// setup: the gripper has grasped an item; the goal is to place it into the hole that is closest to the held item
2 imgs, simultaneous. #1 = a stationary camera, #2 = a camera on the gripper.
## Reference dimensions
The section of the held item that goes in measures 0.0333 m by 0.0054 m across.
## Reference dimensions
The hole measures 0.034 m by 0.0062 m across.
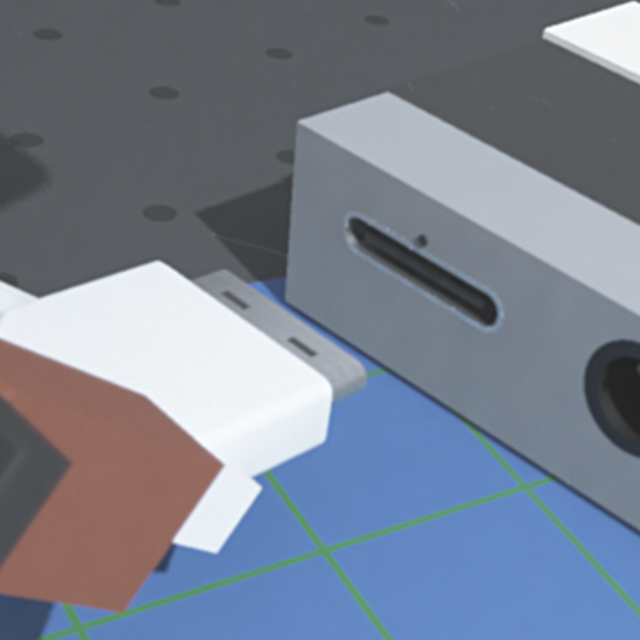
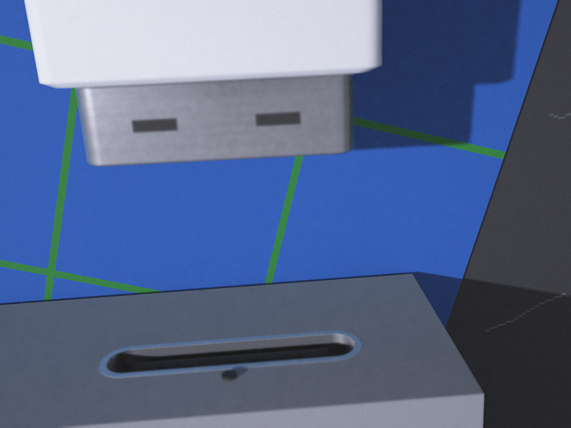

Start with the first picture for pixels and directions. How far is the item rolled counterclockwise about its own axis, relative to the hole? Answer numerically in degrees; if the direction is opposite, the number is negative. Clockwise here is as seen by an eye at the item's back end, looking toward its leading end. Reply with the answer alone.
-1.0

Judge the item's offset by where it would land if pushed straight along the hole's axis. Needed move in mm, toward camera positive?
1.5 mm

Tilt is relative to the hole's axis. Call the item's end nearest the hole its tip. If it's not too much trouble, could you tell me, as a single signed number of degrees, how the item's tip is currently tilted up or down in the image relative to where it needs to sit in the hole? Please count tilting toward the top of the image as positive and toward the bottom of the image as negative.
-2.5°

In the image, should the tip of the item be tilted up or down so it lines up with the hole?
up

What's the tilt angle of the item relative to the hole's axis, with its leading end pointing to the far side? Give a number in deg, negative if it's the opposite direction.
+1.2
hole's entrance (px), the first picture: (419, 270)
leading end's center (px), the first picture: (290, 328)
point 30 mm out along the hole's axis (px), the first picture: (284, 333)
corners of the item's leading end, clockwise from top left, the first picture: (220, 264), (369, 366), (364, 396), (218, 293)
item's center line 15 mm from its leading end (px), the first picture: (212, 359)
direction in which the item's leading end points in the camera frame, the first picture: [0.62, -0.36, 0.70]
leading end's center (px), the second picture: (221, 155)
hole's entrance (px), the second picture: (231, 353)
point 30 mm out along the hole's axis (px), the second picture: (209, 137)
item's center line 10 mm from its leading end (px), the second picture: (214, 74)
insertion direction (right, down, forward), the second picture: [0.06, 0.95, 0.30]
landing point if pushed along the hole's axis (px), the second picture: (240, 349)
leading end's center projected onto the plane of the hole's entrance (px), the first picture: (413, 272)
